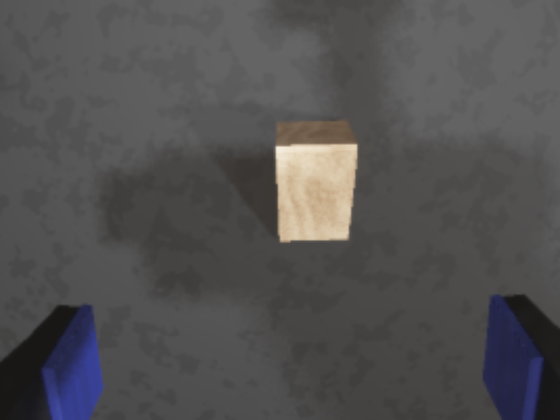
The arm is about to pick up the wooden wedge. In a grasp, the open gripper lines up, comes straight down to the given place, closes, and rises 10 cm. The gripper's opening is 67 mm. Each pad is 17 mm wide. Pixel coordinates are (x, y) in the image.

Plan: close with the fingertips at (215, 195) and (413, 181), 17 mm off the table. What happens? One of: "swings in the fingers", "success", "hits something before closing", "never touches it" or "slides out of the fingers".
success
